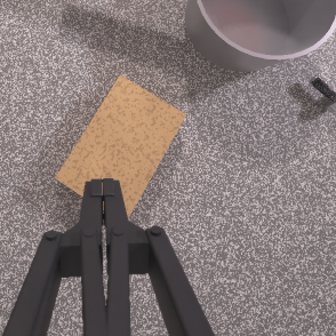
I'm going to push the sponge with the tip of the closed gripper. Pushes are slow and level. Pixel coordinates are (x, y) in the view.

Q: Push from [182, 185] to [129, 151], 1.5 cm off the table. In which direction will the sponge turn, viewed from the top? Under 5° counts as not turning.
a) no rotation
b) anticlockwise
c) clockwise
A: a
